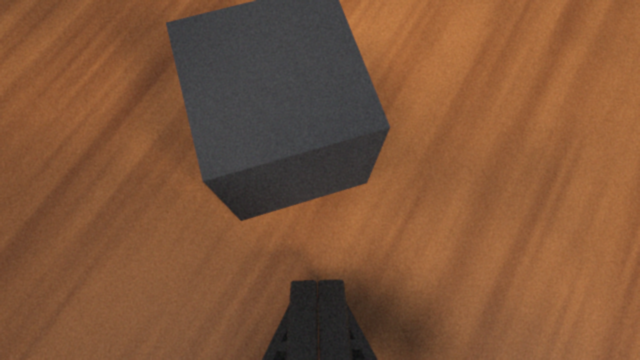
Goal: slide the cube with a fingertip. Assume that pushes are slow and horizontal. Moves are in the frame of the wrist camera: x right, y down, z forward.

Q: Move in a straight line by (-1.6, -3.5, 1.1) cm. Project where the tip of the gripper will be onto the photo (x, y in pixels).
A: (256, 153)

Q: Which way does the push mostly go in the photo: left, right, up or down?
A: up

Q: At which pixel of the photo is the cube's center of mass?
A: (281, 114)

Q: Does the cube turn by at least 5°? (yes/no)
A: yes
